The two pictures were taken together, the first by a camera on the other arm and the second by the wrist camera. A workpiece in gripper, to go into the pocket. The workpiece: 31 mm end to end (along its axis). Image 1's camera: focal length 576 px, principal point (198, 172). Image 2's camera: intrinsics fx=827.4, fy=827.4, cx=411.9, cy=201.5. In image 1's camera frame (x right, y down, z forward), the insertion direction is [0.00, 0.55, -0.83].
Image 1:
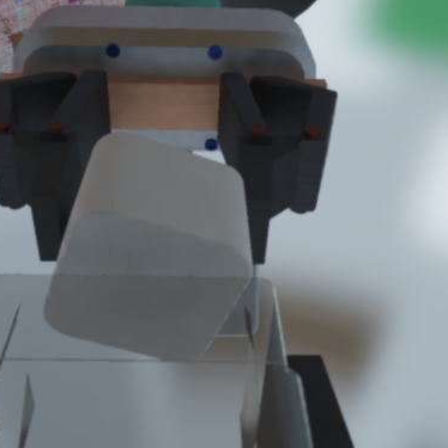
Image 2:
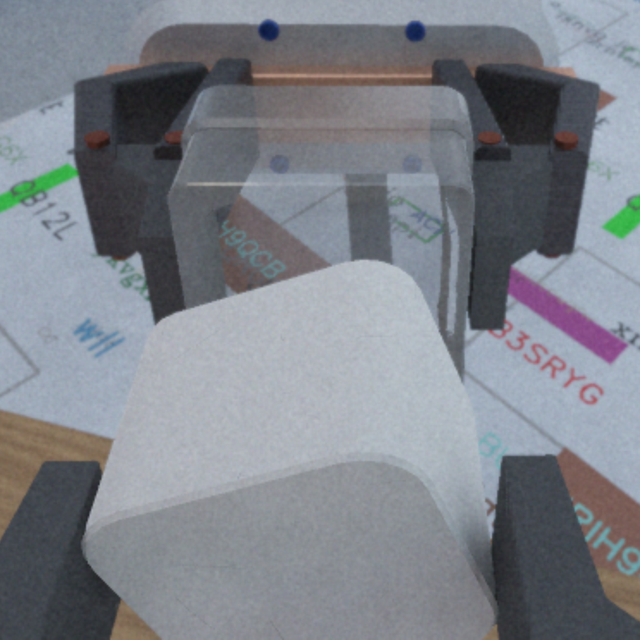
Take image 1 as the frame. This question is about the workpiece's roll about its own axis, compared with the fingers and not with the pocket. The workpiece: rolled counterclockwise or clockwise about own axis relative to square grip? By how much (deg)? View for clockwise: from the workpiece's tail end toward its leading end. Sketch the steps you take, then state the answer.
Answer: Across its leading end, its midline runs from (58, 272) to (225, 317)
Square in the fingers, that would run from (56, 294) to (232, 297)
So it's rolled about 20° counterclockwise
Answer: counterclockwise, 20 deg

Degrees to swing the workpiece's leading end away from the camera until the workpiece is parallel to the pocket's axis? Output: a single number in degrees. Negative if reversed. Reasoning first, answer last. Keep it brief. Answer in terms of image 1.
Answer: Leading end at (144, 295)
30 mm back along its center line: (153, 209)
If it were straight, that would be at (153, 211)
The difference has a component of 1.5 px closer to the camera
At about 3.07 px/mm, that's 1.5 / 3.07 = 0.5 mm
Its tail end leans asin(0.5 / 30) = 1° that way, so its leading end points farther from the camera
Answer: -1

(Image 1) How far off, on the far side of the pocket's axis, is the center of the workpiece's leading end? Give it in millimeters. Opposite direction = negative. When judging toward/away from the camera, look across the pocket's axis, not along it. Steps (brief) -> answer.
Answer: Leading end at (144, 295), pocket at (136, 367)
Gap along the axis ≈ 20.6 mm
Pushed straight in, it lands at (136, 376)
Its miss has a component of 9.2 px farther from the camera
Scale that way ≈ 3.47 px/mm
Offset = 9.2 / 3.47 = 2.7 mm
Answer: 2.7

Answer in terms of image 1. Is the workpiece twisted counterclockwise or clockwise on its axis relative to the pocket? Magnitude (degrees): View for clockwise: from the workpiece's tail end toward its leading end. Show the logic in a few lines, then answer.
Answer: Across its leading end, its midline runs from (58, 272) to (225, 317)
Matched to the pocket, that would run from (56, 294) to (232, 297)
So it's rolled about 20° counterclockwise
Answer: counterclockwise, 20 deg
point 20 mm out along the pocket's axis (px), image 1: (144, 288)
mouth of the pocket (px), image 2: (327, 303)
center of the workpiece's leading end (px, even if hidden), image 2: (317, 383)
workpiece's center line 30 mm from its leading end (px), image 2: (302, 581)
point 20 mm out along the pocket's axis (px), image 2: (319, 393)
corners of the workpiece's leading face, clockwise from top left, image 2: (132, 327), (397, 247), (481, 433), (253, 491)
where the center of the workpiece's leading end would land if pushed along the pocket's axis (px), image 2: (325, 291)

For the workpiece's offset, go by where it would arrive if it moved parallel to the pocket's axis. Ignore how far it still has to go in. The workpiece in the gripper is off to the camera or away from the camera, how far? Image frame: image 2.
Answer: To the camera, 2.6 mm.

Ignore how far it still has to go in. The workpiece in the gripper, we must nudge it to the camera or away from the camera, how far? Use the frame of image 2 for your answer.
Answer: Away from the camera, 2.6 mm.
